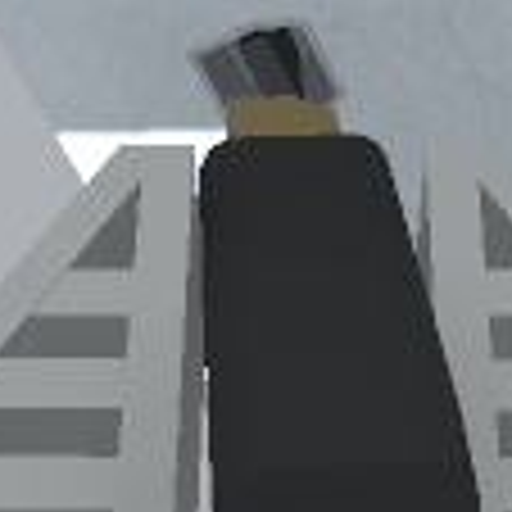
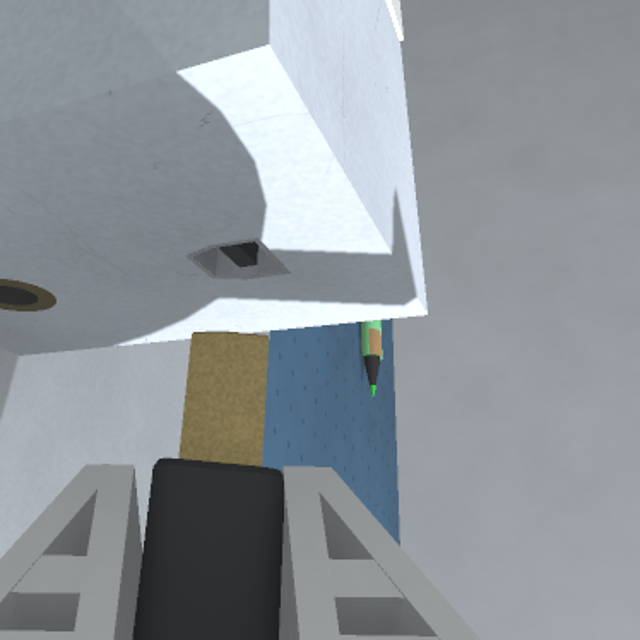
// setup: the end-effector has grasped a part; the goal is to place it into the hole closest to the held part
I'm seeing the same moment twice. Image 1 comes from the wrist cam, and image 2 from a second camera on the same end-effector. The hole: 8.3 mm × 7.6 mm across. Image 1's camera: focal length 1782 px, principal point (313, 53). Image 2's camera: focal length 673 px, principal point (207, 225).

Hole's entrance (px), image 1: (271, 82)
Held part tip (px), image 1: (281, 150)
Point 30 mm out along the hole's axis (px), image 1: (280, 291)
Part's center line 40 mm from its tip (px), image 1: (336, 502)
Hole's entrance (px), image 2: (236, 262)
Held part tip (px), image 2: (229, 342)
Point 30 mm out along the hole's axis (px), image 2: (226, 578)
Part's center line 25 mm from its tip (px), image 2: (205, 634)
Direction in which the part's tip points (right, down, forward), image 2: [0.09, -0.90, 0.43]
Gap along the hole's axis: 9 mm
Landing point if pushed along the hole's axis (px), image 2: (232, 257)
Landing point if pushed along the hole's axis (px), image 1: (278, 95)

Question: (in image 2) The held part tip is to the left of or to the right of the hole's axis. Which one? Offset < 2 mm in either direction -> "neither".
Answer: neither

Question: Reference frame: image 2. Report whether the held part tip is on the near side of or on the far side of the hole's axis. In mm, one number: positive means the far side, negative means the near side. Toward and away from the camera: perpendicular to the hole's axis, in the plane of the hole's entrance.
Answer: -1

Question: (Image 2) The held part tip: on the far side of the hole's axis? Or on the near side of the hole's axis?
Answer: Near side

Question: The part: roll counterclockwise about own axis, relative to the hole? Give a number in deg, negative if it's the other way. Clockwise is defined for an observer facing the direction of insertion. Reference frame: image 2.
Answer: -26

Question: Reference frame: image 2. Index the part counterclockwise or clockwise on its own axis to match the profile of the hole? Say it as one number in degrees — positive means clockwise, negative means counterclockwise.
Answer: -26

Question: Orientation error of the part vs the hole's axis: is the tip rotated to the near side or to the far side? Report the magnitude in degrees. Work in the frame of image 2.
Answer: Near side, 1°

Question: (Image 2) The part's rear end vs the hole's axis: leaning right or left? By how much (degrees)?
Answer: Left, 2°

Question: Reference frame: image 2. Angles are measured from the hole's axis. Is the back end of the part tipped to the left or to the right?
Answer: left
